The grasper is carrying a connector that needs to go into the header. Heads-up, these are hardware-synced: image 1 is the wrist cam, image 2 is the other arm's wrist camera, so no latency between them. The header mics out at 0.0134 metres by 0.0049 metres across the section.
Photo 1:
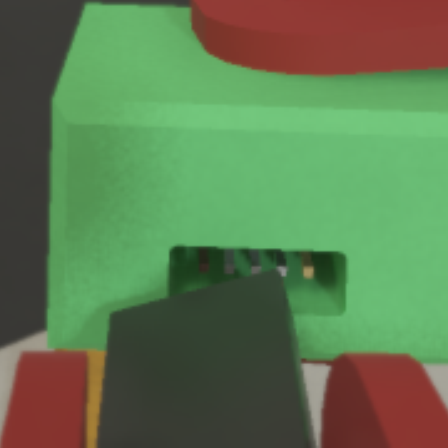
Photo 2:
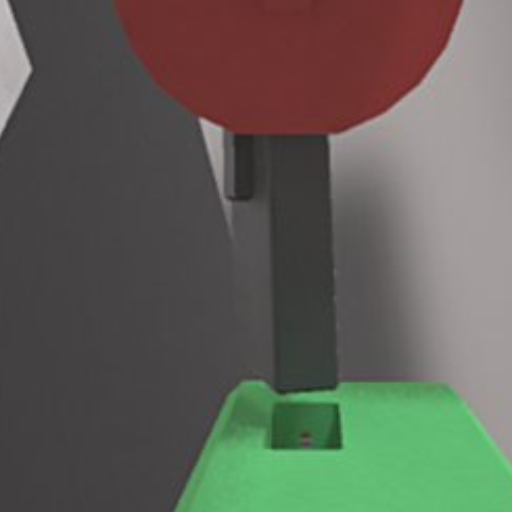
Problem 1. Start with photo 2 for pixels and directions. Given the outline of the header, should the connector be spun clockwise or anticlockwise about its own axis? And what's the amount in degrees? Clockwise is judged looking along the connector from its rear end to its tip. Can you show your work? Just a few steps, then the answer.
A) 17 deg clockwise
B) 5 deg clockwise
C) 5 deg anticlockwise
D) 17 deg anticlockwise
Across its tip, its midline runs from (252, 377) to (313, 372)
Matched to the header, that would run from (252, 375) to (314, 374)
So it's rolled about 17° anticlockwise
Answer: A
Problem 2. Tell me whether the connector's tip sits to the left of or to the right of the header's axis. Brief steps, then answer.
Tip at (283, 374), header at (304, 423)
Gap along the axis ≈ 2.4 mm
Pushed straight in, it lands at (283, 409)
Its miss has a component of 20.8 px to the left
Scale that way ≈ 14.43 px/mm
Offset = 20.8 / 14.43 = 1.4 mm
Answer: Left
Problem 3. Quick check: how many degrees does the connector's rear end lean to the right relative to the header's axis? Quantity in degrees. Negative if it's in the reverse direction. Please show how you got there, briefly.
Tip at (283, 374)
10 mm back along its center line: (278, 232)
If it were straight, that would be at (282, 232)
The difference has a component of 3.4 px to the left
At about 13.49 px/mm, that's 3.4 / 13.49 = 0.3 mm
Its rear end leans asin(0.3 / 10) = 2° that way, so its tip points to the right
Answer: -2
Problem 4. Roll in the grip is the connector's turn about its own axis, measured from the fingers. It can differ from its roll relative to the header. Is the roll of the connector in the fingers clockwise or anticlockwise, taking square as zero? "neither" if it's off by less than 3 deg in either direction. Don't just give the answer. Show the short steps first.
Across its tip, its midline runs from (252, 377) to (313, 372)
Square in the fingers, that would run from (252, 375) to (314, 374)
So it's rolled about 17° anticlockwise
Answer: Anticlockwise
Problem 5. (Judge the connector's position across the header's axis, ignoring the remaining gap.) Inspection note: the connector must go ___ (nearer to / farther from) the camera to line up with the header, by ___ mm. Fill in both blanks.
Nearer to, 4.2 mm
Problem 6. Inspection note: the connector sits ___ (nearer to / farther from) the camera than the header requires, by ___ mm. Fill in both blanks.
Farther from, 4.2 mm
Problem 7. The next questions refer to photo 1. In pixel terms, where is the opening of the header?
(257, 280)
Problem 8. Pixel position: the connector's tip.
(201, 316)
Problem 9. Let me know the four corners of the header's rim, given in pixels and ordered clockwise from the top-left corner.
(169, 245), (347, 252), (345, 316), (167, 309)
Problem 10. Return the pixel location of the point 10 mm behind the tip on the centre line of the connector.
(204, 408)
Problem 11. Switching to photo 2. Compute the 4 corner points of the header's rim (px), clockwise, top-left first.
(272, 401), (339, 402), (343, 450), (261, 449)
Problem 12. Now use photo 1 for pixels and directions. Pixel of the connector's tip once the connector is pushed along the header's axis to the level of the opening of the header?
(201, 299)
